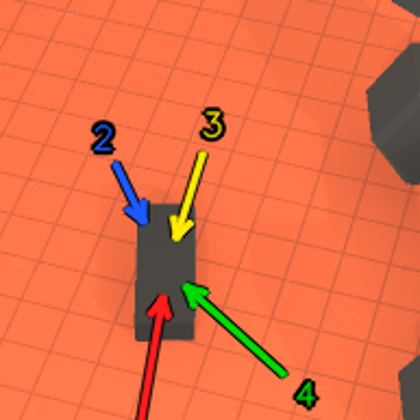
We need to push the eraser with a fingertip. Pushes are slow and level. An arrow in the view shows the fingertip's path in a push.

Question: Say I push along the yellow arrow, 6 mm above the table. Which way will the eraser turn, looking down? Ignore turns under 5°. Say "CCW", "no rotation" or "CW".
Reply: no rotation

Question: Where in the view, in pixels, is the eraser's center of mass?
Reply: (166, 271)

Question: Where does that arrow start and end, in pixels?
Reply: From (202, 154) to (176, 237)
